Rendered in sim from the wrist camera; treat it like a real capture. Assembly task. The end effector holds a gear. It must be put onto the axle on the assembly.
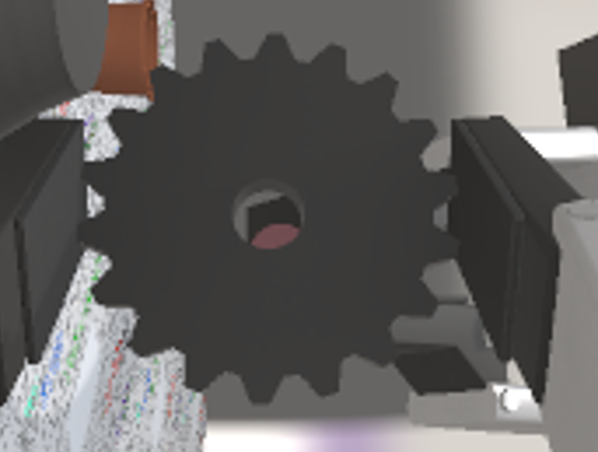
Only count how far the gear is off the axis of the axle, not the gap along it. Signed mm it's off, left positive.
2.2 mm
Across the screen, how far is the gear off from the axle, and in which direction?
2.2 mm to the left
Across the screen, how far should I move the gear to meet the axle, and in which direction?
2.2 mm to the right
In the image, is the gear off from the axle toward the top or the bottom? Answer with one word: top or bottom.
top
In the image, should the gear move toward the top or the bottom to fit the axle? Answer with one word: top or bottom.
bottom
